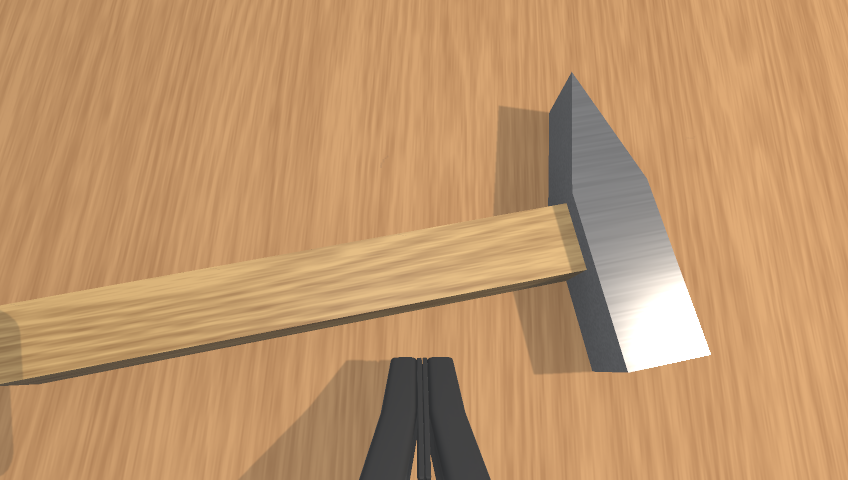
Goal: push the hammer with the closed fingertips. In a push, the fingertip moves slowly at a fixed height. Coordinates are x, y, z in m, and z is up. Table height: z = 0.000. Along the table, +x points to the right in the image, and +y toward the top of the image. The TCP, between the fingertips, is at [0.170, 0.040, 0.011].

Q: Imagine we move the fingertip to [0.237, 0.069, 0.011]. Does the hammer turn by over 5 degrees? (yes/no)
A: yes
